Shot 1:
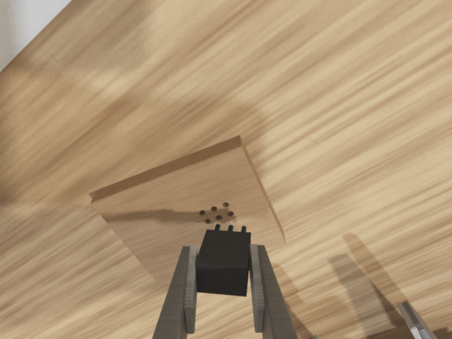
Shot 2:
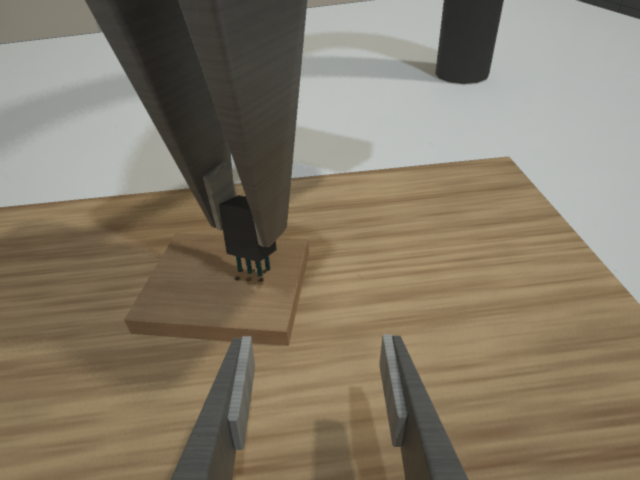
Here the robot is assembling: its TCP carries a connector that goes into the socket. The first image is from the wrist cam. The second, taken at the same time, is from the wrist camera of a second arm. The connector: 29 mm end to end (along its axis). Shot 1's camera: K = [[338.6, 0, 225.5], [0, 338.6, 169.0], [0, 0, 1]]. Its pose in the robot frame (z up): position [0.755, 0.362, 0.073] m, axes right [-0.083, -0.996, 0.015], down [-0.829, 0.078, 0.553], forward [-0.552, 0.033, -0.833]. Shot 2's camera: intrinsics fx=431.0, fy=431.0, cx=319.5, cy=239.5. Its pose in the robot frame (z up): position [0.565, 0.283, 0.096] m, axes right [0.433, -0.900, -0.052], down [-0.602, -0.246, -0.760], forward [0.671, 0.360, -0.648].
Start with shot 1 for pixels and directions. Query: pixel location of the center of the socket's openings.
(216, 213)

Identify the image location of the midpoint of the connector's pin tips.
(230, 232)

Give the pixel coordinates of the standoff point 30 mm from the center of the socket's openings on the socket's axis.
(215, 273)

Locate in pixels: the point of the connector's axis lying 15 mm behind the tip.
(226, 255)

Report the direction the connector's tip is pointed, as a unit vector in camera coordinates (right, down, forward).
[0.12, -0.35, 0.93]

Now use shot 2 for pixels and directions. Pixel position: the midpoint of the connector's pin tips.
(254, 269)

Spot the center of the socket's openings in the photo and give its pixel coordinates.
(250, 274)

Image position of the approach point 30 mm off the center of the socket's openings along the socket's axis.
(238, 218)

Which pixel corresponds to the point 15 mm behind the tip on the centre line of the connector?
(249, 235)

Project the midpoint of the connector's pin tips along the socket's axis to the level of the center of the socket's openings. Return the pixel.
(257, 283)

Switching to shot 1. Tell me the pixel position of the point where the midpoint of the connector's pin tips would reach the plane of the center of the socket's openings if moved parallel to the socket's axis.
(230, 219)

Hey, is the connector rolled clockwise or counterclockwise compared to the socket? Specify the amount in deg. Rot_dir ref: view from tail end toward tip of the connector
23° clockwise

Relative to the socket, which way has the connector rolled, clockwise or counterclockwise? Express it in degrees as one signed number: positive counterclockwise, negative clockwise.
-23

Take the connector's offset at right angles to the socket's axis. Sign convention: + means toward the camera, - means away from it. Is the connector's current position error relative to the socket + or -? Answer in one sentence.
The error is -.

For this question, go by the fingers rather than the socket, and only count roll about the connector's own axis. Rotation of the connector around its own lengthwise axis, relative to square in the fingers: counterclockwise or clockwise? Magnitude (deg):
1° clockwise

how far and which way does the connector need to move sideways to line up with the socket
5.6 mm left

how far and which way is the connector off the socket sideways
5.6 mm right

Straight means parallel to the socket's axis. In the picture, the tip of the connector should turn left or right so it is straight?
left

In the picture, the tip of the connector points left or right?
right

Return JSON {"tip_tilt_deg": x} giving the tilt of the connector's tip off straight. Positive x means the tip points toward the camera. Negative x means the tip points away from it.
{"tip_tilt_deg": -13}

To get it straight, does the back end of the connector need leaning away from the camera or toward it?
Away from the camera

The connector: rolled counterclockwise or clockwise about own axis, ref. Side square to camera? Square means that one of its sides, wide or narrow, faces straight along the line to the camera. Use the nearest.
Counterclockwise

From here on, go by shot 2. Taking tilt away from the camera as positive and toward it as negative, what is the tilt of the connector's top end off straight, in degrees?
+15°

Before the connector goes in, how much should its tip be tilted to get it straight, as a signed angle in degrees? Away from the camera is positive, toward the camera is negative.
+15°
